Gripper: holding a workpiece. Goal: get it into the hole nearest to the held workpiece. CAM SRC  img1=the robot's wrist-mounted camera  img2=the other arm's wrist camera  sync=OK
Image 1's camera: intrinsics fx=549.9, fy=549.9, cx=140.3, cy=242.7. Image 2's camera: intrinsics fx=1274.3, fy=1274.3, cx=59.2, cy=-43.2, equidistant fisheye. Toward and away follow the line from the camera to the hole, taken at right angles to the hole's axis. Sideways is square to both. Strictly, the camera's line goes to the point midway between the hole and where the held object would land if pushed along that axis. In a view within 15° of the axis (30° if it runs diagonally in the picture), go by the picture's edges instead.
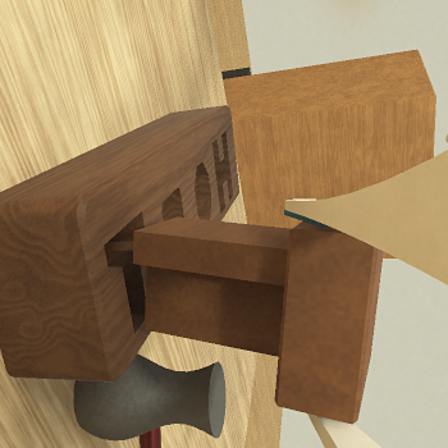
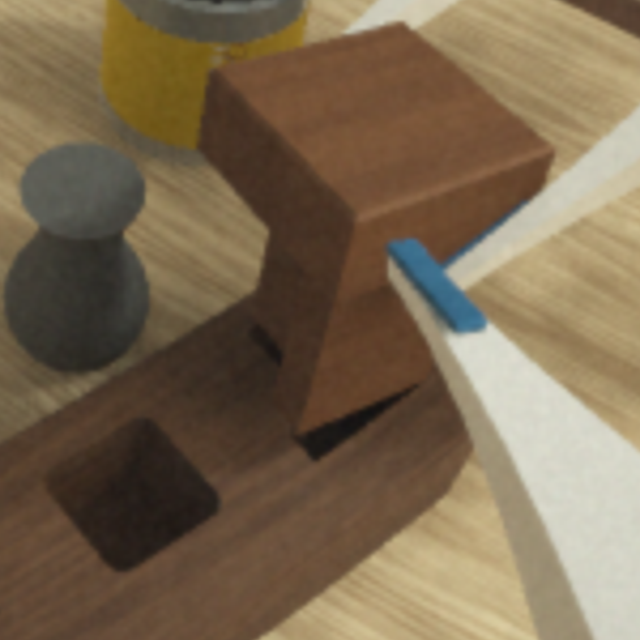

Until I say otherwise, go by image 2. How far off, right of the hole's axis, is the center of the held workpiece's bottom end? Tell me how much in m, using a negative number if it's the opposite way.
-0.001

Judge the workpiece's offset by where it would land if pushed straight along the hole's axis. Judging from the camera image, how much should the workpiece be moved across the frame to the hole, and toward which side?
1 mm toward the right

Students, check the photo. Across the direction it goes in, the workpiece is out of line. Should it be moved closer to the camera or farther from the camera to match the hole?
Farther

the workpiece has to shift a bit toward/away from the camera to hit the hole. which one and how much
away, 2 mm

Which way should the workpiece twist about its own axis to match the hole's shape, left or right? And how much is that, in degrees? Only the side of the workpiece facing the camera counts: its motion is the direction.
right, 10°

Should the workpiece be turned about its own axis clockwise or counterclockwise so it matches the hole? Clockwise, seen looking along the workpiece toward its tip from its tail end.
counterclockwise

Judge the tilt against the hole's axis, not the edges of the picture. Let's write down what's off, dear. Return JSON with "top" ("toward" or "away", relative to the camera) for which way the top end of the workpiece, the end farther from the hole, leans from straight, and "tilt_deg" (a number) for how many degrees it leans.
{"top": "away", "tilt_deg": 10}

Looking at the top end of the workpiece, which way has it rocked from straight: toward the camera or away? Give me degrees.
Away from the camera, 10°

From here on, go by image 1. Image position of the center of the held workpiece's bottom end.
[155, 274]

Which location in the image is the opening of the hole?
[133, 276]

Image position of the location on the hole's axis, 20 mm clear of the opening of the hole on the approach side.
[191, 275]

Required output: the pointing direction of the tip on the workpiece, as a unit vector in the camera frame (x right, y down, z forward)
[-0.90, -0.12, 0.43]

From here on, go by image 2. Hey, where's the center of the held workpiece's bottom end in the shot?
[319, 354]

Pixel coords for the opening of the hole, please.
[321, 366]

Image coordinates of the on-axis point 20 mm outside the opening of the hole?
[338, 316]

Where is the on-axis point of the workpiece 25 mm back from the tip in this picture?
[341, 271]

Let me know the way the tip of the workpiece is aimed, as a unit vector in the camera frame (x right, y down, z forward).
[-0.05, 0.87, 0.50]

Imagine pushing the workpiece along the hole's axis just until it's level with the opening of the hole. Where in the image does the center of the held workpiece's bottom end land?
[313, 371]

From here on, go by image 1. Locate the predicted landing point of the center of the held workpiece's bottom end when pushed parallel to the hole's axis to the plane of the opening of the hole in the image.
[135, 274]

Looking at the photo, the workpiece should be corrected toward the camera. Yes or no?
Yes

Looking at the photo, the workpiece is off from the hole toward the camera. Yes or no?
No
